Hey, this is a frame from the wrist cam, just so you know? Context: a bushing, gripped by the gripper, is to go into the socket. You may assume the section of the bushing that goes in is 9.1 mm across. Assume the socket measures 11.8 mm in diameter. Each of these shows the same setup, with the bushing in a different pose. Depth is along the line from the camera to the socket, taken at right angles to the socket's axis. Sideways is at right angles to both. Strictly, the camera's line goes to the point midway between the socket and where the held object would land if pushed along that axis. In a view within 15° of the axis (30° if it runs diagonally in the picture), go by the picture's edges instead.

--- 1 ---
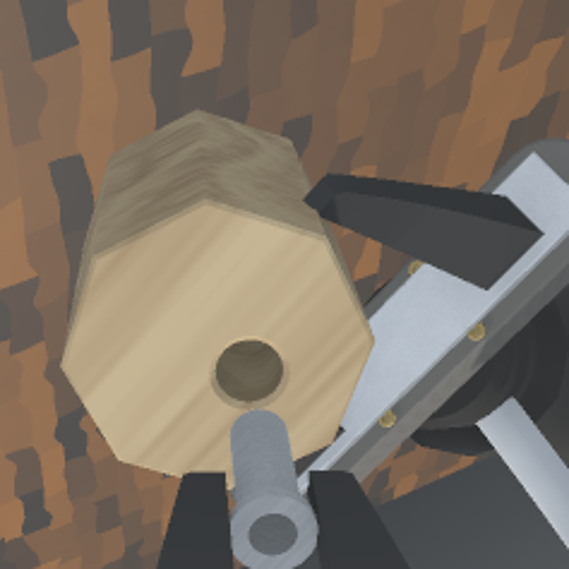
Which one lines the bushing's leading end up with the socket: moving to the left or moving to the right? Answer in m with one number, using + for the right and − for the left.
0.0000
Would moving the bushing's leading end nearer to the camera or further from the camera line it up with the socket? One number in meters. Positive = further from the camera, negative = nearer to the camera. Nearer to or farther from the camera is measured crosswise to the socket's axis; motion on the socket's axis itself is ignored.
0.0000
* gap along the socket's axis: 0.0235 m

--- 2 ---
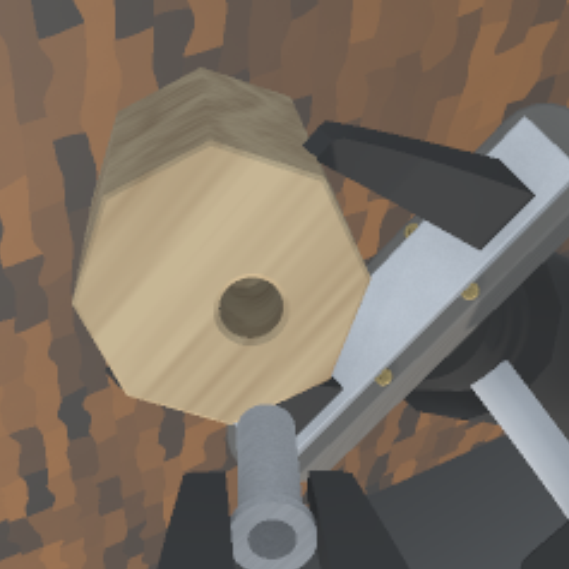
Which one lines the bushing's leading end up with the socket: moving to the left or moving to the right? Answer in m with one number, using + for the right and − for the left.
0.0008
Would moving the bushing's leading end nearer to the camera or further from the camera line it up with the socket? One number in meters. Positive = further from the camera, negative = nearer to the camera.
-0.0044
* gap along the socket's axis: 0.0390 m

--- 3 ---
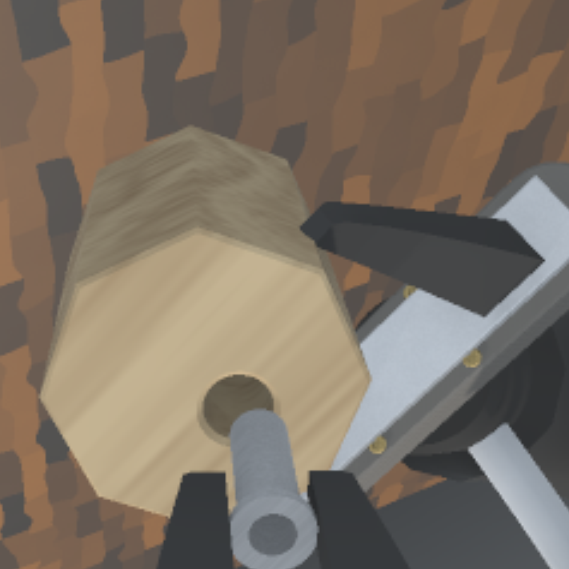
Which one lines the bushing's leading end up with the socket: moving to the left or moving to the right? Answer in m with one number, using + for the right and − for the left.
-0.0027
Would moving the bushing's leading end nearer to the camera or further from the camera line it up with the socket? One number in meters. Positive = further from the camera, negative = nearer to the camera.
0.0007
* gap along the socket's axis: 0.0110 m

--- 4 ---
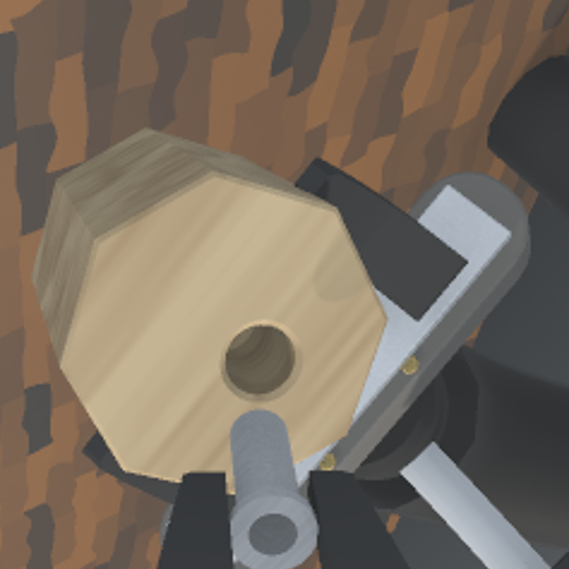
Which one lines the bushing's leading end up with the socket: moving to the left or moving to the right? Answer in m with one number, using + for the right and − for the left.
0.0032
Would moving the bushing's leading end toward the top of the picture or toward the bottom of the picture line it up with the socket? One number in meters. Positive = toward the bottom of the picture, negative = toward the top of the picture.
-0.0085
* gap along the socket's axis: 0.0114 m

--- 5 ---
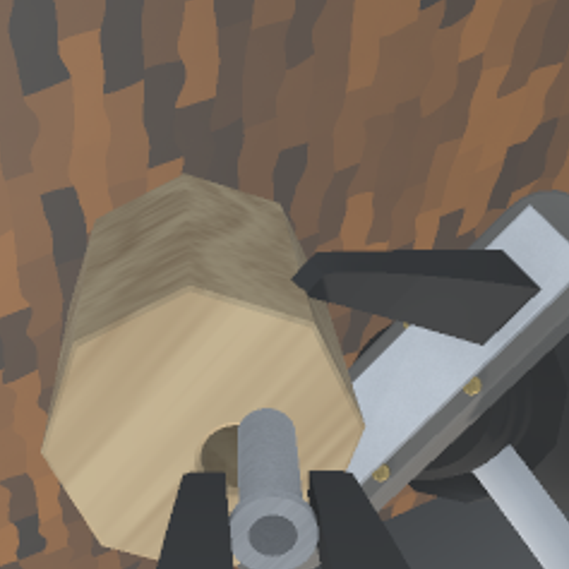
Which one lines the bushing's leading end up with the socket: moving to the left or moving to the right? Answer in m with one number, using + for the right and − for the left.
-0.0054
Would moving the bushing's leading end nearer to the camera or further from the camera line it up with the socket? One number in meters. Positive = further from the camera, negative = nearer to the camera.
0.0096
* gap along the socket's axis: 0.0107 m

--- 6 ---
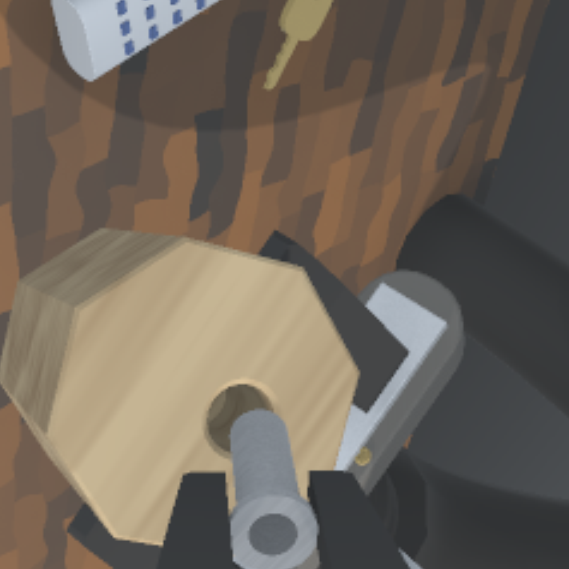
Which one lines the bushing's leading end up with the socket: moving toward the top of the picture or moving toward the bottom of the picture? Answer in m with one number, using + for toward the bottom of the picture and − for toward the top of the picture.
-0.0009
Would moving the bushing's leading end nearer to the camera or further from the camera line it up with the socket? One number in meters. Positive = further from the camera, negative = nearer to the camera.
0.0013
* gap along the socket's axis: 0.0127 m

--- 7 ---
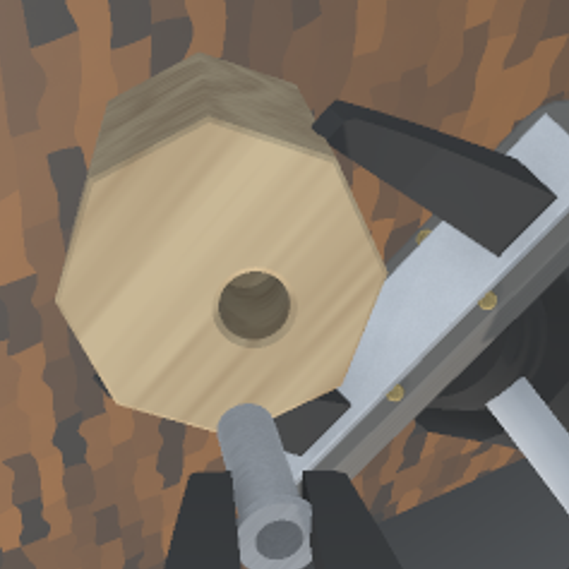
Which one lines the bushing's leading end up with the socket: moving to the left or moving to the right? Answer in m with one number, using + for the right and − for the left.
0.0045
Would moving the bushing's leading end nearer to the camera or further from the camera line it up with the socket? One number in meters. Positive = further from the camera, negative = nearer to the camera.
-0.0127
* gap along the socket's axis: 0.0180 m

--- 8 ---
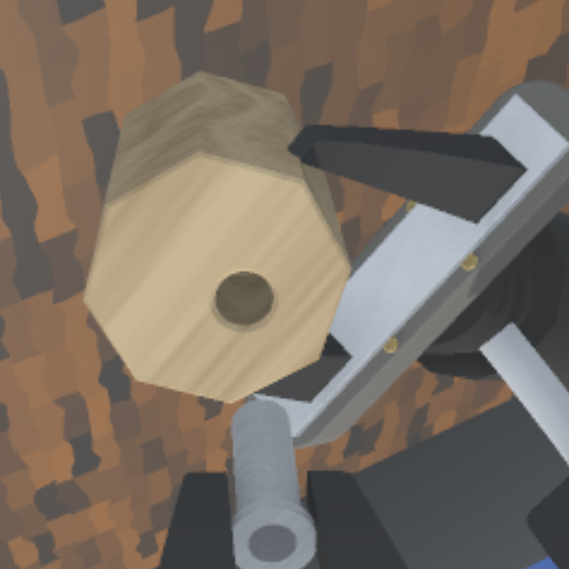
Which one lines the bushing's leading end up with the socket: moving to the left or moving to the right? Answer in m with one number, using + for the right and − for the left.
-0.0011
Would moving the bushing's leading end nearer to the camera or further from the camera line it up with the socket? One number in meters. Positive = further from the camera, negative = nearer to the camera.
0.0059
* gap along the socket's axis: 0.0622 m
